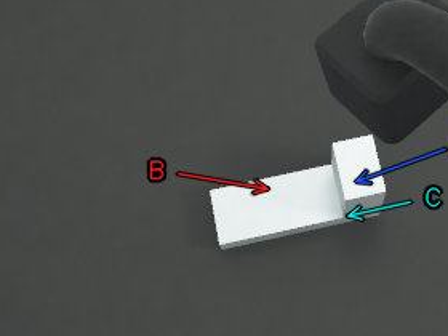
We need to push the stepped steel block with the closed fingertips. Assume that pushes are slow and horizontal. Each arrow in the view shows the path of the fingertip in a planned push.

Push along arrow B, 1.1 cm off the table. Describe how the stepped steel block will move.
It slides, and turns counterclockwise by about 20° (seen from above).
